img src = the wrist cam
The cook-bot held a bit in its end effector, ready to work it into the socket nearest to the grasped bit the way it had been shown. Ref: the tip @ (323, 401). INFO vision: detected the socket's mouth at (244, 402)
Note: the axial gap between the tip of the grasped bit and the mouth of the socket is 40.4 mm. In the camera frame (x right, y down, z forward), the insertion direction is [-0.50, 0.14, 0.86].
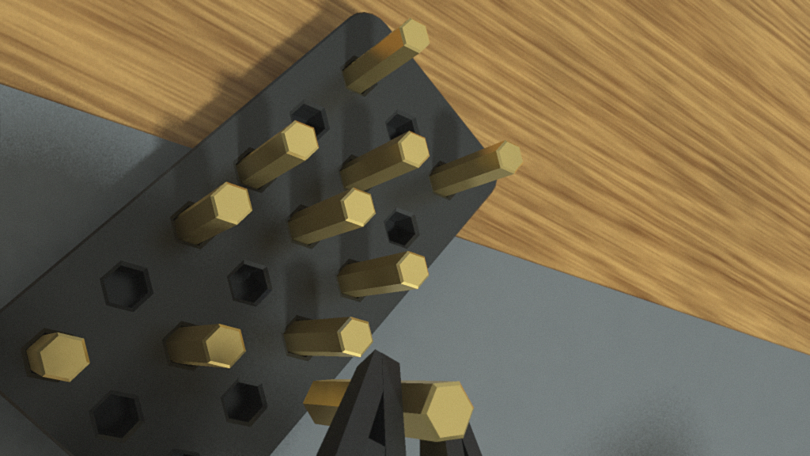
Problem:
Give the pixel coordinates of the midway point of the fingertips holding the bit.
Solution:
(409, 383)
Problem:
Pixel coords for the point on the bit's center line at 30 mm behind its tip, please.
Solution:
(416, 408)
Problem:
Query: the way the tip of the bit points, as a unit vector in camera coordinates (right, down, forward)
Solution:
[-0.51, 0.17, 0.84]
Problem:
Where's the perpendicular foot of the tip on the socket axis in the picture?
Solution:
(317, 418)
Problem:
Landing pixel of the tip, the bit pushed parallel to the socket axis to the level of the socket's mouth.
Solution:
(250, 388)
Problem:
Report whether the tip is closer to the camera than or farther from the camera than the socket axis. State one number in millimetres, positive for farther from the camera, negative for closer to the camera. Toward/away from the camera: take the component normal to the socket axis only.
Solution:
0.5
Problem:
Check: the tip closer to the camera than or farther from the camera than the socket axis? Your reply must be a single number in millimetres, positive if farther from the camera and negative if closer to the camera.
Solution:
0.5
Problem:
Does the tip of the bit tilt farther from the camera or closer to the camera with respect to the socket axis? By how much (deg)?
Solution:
Closer, 1°
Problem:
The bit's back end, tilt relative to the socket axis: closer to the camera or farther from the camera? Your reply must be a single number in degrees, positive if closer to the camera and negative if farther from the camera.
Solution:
-1
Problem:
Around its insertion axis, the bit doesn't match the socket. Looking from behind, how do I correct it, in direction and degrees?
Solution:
Clockwise by 16°
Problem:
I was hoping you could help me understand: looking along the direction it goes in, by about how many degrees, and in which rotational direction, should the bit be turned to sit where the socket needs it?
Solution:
16° clockwise
